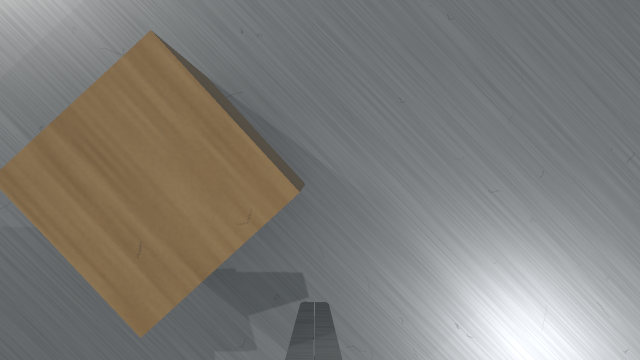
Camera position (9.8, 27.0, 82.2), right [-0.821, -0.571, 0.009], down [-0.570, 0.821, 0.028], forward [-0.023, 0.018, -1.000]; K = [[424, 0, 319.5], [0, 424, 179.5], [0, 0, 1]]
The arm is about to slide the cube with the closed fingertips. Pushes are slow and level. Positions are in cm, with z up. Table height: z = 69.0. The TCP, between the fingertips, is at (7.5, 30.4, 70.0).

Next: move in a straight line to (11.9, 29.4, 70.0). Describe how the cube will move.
It slides along with almost no turn.
